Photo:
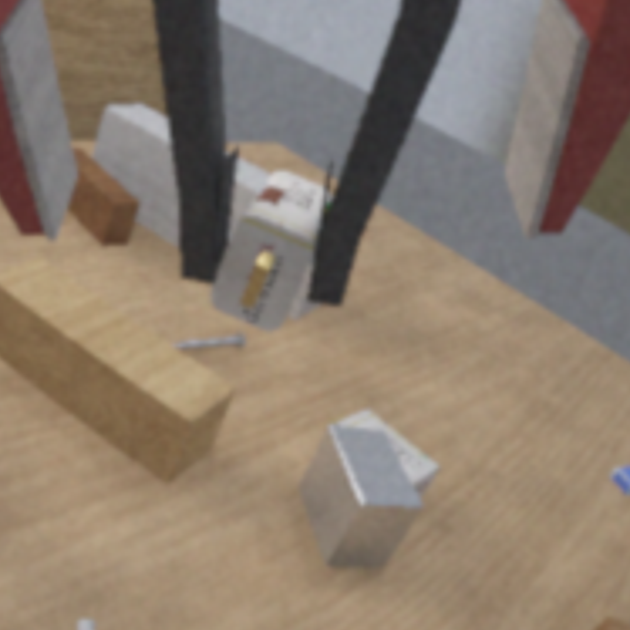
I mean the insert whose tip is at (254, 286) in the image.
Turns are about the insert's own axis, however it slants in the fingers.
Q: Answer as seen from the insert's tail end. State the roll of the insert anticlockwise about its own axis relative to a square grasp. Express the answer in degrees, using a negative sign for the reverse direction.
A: 14

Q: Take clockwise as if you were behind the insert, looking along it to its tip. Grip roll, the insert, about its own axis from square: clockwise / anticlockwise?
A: anticlockwise

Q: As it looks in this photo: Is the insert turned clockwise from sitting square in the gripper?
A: yes
